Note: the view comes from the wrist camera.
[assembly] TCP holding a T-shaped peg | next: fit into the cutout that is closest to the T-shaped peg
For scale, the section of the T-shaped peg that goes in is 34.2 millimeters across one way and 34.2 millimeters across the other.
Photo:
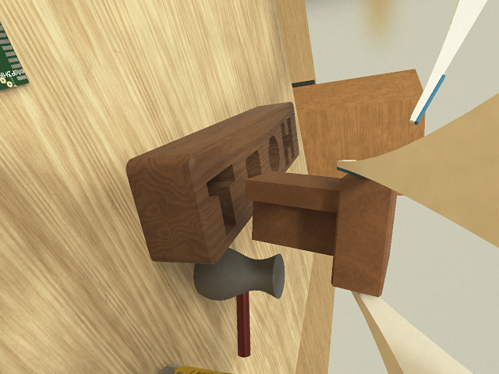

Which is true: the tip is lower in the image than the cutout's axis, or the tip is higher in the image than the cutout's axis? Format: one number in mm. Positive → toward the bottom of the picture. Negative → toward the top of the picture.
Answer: 2.6
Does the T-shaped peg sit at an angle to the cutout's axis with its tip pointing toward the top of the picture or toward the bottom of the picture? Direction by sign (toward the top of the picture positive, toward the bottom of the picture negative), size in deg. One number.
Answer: 9
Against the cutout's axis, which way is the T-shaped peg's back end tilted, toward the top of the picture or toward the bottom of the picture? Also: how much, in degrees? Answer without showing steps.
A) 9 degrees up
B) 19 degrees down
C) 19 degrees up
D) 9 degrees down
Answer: D
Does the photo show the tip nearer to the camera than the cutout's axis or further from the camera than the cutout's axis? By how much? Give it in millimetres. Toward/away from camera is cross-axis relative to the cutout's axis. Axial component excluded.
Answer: further, 1.2 mm
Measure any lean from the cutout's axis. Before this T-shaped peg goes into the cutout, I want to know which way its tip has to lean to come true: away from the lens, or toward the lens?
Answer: Toward the lens
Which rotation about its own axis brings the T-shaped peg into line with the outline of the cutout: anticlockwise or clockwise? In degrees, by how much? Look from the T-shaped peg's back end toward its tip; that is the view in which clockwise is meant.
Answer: anticlockwise, 10 degrees
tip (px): (258, 205)
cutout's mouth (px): (226, 202)
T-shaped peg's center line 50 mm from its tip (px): (353, 220)
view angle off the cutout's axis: 65 degrees
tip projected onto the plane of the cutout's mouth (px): (227, 206)
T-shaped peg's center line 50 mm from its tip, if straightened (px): (354, 203)
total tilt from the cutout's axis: 10 degrees
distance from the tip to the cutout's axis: 2.8 mm
